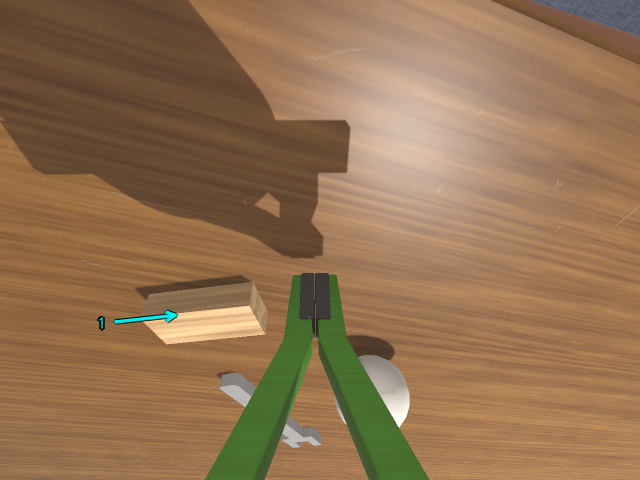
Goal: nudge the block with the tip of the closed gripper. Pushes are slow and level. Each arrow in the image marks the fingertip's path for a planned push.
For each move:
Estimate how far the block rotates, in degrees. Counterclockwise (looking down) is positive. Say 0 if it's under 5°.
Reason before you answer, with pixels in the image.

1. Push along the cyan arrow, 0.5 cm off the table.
Center of mass: [207, 314]
Path: [115, 321] to [175, 315]
Looking along the push, its line passes 0.1 cm right of the center of mass.
That leaves almost no lever to turn it.
Answer: 0
